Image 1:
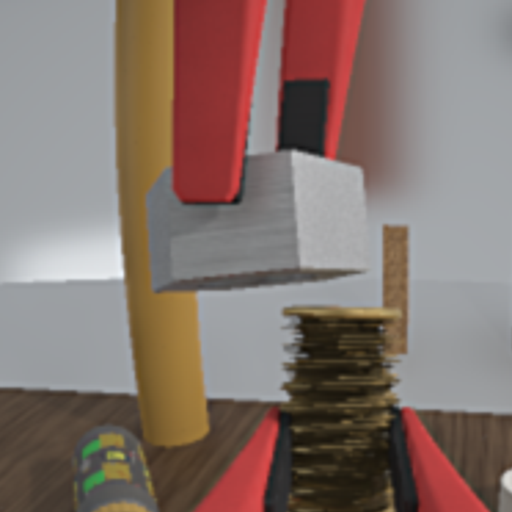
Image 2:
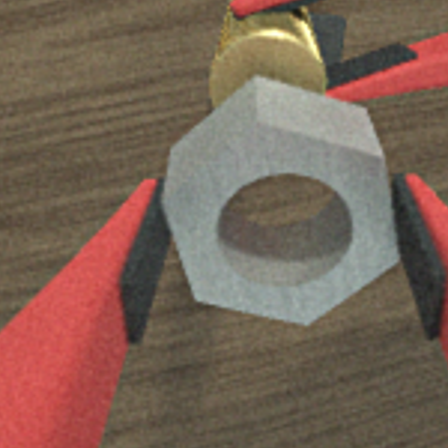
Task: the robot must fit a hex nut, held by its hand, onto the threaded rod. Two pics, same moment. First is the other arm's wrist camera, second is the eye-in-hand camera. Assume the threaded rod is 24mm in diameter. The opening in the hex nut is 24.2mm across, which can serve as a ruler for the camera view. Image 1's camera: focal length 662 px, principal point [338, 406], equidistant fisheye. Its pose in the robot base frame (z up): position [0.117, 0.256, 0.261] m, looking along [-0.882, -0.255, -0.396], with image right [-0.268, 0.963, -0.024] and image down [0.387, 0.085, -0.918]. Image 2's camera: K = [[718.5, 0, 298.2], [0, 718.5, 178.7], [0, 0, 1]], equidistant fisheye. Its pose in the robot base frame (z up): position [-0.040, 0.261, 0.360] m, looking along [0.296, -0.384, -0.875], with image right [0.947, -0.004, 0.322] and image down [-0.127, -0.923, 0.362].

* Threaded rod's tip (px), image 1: [341, 307]
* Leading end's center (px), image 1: [257, 281]
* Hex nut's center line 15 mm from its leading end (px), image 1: [252, 206]
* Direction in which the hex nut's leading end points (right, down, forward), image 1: [0.08, 0.99, 0.13]
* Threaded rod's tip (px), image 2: [268, 88]
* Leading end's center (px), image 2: [278, 176]
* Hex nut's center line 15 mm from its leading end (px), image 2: [283, 216]
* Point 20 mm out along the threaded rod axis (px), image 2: [268, 123]
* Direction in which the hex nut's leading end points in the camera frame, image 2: [-0.08, -0.50, 0.86]
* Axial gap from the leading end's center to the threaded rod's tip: 5.1 mm
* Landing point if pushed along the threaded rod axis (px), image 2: [278, 165]
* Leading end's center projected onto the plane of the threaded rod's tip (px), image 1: [257, 307]

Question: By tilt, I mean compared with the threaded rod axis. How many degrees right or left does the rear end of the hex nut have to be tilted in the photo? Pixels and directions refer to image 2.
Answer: 2° left.

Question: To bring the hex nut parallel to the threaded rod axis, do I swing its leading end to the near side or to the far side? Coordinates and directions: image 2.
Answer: Far side

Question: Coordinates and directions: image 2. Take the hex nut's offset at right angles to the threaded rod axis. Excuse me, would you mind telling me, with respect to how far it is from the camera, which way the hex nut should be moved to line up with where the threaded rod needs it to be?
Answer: Nearer the camera

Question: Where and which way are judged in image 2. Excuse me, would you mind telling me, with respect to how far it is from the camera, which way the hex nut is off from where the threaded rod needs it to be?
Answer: Too far from the camera

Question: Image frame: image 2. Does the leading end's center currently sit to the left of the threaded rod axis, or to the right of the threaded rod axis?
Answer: Right

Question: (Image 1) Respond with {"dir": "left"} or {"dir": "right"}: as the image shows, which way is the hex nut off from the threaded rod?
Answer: {"dir": "left"}

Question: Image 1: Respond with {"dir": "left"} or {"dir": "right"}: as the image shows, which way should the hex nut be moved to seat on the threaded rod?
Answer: {"dir": "right"}
